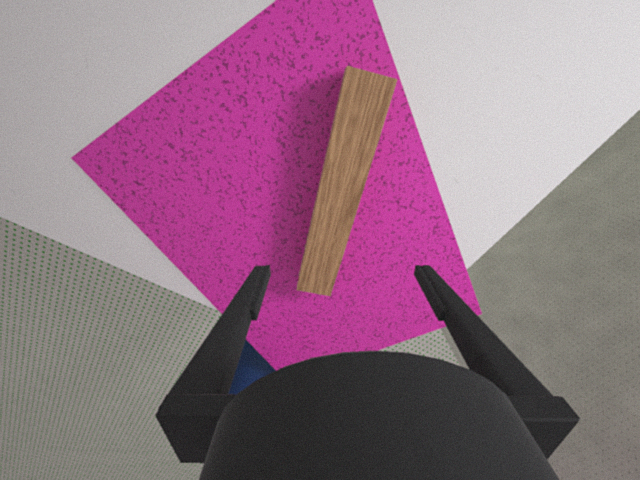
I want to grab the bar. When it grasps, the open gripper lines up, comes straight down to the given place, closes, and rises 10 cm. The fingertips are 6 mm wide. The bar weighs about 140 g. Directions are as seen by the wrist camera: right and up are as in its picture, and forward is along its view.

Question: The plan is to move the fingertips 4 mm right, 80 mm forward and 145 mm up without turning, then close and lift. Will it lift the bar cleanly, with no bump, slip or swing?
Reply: No.

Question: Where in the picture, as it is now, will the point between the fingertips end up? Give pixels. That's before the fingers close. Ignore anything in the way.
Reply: (338, 86)
